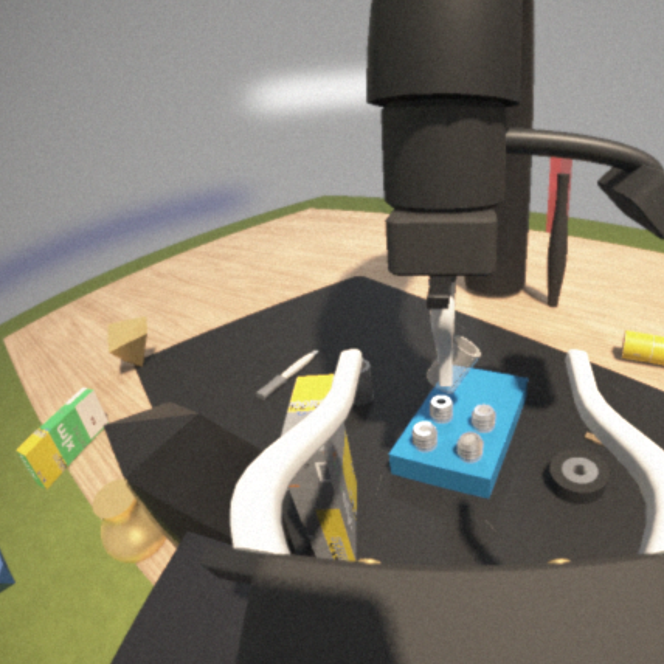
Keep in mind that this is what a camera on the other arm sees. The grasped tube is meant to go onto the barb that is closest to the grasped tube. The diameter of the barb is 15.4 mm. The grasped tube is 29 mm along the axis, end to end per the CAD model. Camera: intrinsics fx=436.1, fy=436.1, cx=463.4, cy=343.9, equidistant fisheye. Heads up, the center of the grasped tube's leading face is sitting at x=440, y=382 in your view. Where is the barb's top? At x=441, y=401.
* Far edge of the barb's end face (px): x=441, y=396
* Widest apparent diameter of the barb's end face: 18 px
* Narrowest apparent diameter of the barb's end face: 11 px
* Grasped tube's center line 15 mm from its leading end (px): x=453, y=364
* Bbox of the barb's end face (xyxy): [432, 396, 450, 407]
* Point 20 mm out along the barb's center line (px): x=440, y=375
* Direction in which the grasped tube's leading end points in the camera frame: [-0.54, 0.77, 0.35]
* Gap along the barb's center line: 17 mm
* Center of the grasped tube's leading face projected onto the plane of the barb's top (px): x=441, y=404
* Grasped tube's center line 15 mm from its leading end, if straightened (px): x=440, y=361
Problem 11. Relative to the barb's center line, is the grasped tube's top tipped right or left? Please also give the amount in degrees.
32° right
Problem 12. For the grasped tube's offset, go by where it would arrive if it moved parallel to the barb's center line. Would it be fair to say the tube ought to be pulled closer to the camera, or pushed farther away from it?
pushed
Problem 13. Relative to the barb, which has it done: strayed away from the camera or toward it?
toward
